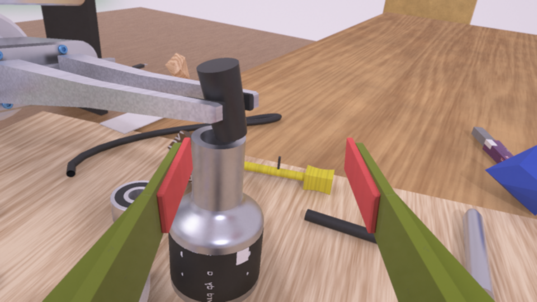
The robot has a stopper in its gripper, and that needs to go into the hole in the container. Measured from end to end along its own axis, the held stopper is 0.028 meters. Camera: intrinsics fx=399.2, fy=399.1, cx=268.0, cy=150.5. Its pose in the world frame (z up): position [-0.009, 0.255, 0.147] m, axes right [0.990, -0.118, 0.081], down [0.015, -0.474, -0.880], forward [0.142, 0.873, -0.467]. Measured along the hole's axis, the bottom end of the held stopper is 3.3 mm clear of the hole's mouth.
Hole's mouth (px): [218, 136]
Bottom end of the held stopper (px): [230, 133]
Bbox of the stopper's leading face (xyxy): [214, 125, 247, 142]
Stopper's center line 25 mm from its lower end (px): [219, 73]
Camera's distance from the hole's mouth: 16.2 cm
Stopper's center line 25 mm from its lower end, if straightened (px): [233, 71]
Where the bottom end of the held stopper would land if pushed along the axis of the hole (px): [230, 141]
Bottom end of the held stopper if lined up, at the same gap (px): [219, 129]
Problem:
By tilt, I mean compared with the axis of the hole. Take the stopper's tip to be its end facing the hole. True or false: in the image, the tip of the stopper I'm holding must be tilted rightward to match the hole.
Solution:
False
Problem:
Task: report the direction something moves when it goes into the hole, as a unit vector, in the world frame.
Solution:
[0.00, 0.00, -1.00]
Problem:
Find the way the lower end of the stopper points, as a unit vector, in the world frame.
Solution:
[0.20, 0.03, -0.98]
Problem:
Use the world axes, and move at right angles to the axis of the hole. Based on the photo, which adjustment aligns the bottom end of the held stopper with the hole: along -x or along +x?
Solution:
-x
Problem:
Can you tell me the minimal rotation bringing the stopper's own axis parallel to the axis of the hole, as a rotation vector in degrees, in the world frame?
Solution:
[-2, 12, 0]
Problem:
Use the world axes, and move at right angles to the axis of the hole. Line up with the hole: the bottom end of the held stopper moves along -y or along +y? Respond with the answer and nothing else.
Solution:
+y
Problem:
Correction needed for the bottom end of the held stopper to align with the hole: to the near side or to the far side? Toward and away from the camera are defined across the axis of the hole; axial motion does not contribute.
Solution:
Far side
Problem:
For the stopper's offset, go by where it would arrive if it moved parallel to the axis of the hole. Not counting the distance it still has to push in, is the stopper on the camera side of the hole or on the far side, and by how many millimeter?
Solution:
On the camera side, 3.7 mm.
